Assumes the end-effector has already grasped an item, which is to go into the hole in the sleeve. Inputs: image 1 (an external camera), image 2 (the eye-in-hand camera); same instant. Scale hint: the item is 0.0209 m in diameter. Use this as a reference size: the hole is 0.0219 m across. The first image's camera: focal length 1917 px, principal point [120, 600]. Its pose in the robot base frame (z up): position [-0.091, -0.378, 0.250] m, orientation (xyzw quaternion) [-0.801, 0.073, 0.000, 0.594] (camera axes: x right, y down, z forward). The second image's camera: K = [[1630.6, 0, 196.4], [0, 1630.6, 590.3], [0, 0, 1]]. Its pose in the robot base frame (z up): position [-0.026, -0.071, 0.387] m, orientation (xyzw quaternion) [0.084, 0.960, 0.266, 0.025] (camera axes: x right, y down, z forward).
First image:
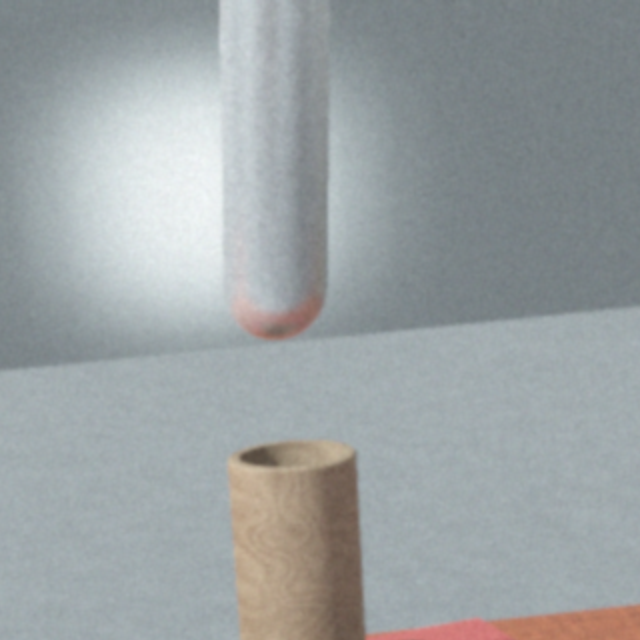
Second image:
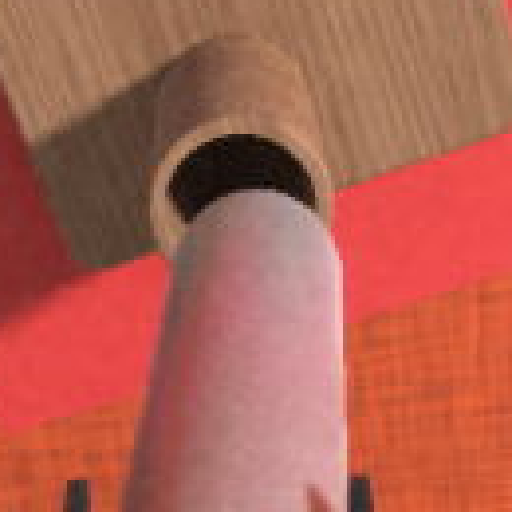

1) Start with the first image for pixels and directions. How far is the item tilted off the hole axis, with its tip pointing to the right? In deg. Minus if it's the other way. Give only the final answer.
-3
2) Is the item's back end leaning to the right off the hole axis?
yes
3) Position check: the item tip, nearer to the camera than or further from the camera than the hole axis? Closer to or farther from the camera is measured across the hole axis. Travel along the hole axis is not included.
nearer
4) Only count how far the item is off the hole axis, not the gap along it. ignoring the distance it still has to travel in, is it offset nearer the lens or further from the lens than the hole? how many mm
nearer the lens, 2.9 mm
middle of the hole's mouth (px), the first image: [291, 454]
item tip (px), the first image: [275, 338]
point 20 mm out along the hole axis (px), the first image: [285, 358]
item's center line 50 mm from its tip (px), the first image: [274, 81]
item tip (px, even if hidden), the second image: [258, 248]
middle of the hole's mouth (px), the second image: [240, 209]
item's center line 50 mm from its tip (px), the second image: [243, 412]
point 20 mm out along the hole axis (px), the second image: [242, 257]
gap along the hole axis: 24.7 mm
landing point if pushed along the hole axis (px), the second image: [253, 190]
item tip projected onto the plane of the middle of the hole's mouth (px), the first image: [282, 457]
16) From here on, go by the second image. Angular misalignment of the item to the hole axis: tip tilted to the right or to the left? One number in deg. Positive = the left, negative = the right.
-3
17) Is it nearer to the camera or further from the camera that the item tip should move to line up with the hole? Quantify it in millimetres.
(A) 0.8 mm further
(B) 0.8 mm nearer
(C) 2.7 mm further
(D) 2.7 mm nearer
C
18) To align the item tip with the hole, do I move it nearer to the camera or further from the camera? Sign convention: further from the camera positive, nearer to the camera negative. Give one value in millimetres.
2.7
